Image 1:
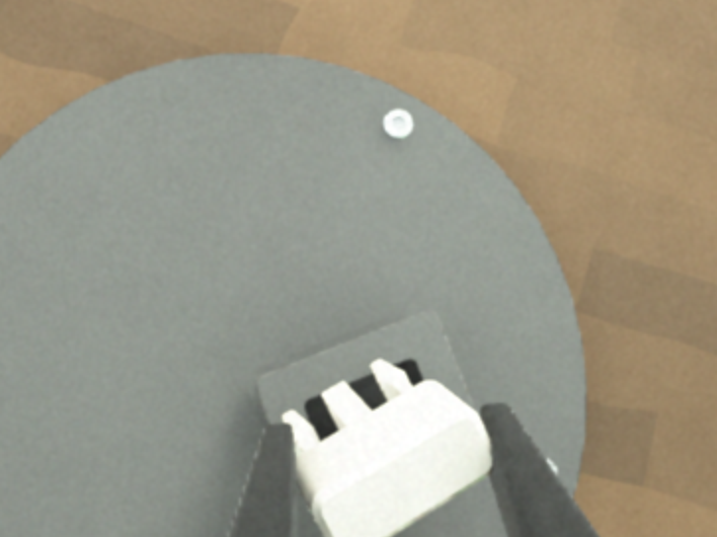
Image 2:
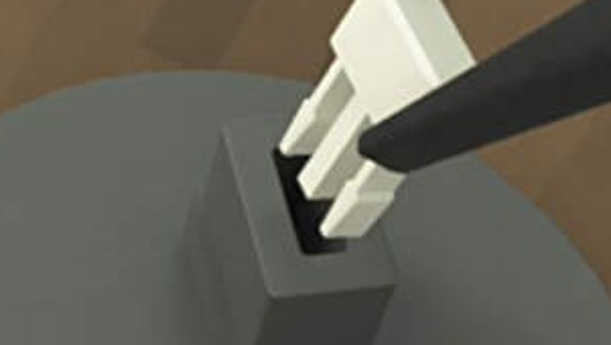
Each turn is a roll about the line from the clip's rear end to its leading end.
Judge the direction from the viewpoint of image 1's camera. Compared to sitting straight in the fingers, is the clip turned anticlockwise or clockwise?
Anticlockwise
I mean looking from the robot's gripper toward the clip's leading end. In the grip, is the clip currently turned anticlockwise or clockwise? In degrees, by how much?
Anticlockwise, 22°
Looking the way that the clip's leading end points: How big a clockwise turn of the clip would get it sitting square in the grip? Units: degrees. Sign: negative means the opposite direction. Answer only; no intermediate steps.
+22
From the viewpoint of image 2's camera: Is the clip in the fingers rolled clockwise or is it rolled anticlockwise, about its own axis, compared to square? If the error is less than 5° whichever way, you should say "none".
Anticlockwise
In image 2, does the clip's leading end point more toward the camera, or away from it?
Away
